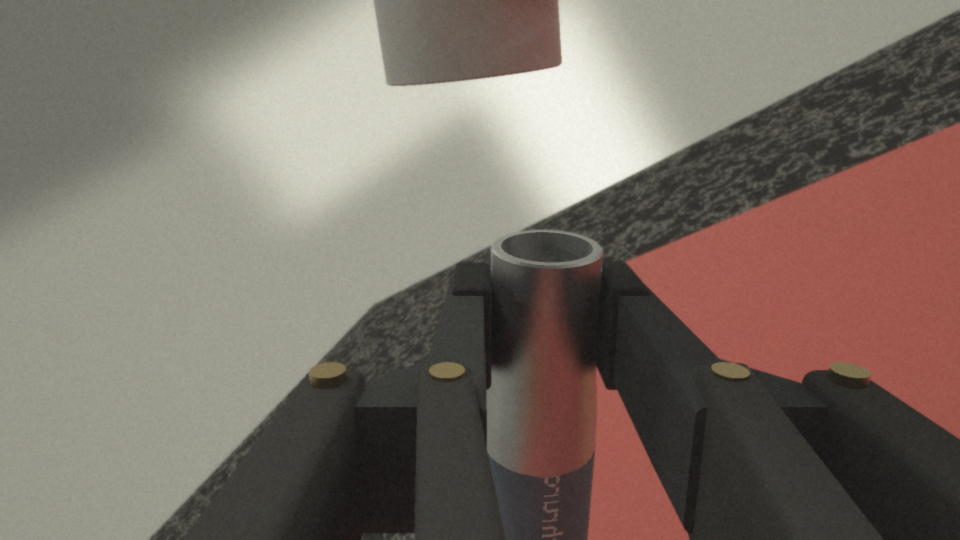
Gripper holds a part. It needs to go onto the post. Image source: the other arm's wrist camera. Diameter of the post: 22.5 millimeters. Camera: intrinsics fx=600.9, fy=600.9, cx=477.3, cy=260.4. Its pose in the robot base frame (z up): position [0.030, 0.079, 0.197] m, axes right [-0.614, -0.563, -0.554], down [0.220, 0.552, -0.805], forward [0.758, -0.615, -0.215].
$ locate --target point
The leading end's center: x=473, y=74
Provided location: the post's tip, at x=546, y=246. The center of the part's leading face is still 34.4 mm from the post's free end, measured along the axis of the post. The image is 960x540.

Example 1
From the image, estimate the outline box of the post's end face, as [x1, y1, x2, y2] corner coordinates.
[493, 230, 600, 265]

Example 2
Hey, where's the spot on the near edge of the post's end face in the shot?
x=549, y=265

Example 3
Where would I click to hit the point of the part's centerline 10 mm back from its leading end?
x=466, y=3

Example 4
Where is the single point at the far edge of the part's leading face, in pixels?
x=479, y=70

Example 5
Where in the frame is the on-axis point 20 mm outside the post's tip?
x=550, y=147

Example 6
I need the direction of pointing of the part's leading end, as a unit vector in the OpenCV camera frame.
[0.11, 0.93, 0.34]

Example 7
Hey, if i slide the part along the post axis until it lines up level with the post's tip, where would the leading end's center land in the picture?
x=474, y=281

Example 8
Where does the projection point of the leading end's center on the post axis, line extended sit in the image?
x=554, y=67

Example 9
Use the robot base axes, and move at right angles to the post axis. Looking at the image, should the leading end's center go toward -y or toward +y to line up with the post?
-y

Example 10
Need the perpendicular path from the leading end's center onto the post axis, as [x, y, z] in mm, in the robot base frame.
[2.9, -22.6, -6.5]

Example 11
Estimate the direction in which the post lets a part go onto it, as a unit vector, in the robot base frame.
[0.47, 0.30, -0.83]

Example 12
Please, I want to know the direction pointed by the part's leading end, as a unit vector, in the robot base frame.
[0.40, 0.24, -0.89]

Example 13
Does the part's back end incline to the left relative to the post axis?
Yes

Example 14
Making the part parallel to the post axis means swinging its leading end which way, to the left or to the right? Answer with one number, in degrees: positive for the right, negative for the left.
-6

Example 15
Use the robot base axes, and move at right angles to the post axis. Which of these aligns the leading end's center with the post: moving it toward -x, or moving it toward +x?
+x

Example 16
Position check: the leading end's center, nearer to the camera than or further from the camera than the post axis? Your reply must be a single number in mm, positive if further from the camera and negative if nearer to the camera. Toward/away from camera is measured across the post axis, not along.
-19.6

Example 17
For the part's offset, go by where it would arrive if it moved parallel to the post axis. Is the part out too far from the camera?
No

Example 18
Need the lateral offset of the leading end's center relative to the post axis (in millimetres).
23.7 mm
